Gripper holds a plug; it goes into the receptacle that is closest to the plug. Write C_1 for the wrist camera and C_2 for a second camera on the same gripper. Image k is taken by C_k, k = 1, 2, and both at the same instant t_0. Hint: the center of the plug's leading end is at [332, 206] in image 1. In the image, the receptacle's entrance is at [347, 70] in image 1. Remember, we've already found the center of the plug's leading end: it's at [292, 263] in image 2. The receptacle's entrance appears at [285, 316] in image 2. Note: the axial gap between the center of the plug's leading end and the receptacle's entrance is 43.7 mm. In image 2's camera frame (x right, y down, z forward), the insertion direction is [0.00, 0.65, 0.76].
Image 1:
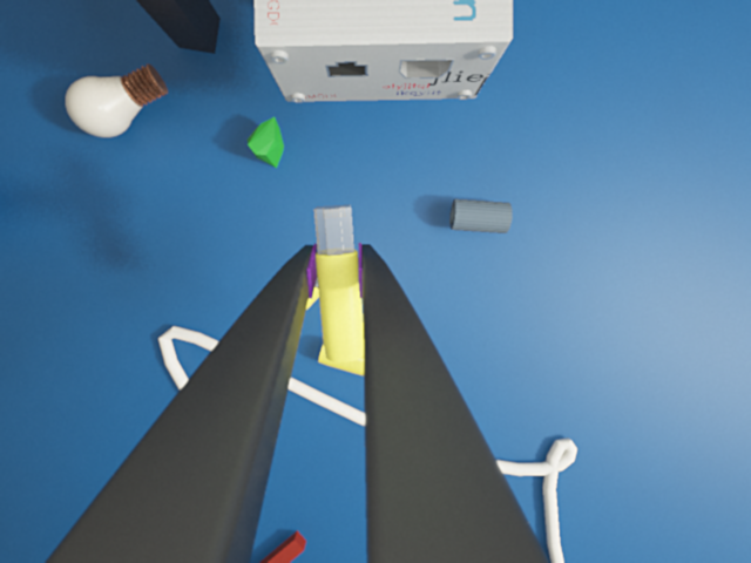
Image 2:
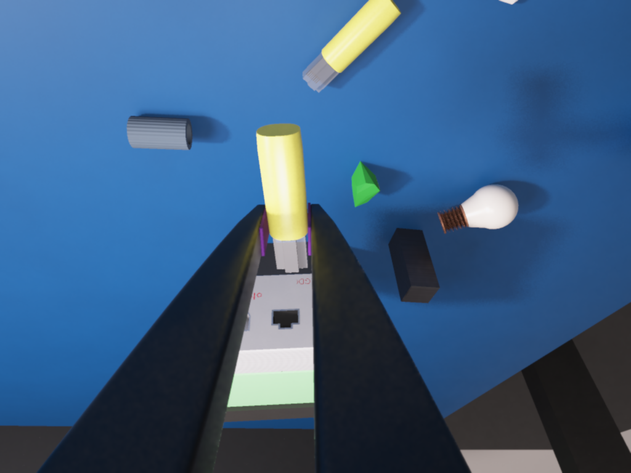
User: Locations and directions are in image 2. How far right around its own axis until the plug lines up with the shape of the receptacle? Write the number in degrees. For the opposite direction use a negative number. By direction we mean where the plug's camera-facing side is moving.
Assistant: +2
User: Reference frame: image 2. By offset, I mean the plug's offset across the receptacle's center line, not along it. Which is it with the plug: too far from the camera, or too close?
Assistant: Too close to the camera, 1.5 mm.
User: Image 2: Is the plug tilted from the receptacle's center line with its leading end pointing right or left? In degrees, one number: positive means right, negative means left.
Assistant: +1
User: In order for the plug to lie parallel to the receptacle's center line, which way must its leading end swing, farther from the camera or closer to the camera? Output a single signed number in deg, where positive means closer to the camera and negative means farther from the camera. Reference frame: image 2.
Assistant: -15
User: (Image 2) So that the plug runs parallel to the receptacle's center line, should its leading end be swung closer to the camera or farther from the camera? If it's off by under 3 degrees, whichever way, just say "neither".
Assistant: farther
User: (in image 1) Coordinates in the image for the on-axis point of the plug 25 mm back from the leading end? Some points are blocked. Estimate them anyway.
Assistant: [338, 280]
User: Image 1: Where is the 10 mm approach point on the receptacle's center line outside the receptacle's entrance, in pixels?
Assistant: [347, 102]
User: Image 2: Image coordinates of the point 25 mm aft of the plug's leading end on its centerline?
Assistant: [286, 207]
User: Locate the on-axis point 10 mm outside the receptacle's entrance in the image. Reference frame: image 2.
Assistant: [284, 306]
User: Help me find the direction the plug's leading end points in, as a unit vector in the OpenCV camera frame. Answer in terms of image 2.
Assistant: [0.05, 0.82, 0.57]
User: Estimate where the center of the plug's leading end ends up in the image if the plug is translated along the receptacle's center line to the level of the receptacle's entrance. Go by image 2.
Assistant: [296, 318]
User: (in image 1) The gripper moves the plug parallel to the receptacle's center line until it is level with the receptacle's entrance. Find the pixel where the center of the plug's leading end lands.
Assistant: [330, 69]
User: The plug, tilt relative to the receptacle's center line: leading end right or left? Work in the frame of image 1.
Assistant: left
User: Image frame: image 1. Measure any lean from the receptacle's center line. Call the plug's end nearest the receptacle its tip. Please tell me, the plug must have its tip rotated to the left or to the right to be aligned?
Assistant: To the right.
